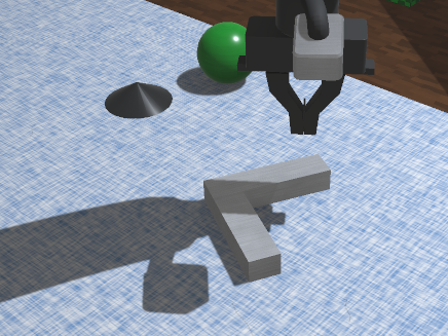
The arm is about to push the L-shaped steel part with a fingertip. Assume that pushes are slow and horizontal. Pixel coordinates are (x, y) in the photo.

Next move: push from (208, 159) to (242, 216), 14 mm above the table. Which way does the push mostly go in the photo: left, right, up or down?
down

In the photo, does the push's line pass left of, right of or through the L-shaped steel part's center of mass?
Left of it

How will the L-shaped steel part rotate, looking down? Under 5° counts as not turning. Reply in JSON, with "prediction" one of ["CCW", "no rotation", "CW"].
{"prediction": "CCW"}
